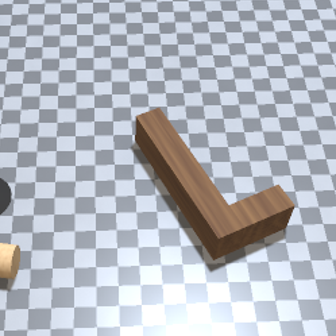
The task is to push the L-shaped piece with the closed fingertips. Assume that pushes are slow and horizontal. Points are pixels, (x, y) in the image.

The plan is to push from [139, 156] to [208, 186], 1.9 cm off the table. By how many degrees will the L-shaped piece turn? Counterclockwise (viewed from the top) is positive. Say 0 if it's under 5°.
-20
